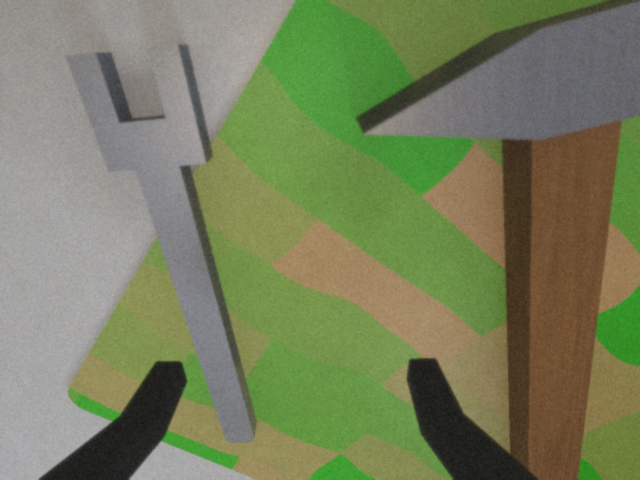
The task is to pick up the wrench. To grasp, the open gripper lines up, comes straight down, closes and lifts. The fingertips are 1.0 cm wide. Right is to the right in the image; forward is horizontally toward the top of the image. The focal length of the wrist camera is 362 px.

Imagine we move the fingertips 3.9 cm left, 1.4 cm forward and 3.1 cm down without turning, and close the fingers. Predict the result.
It's held firmly, and lifts cleanly.
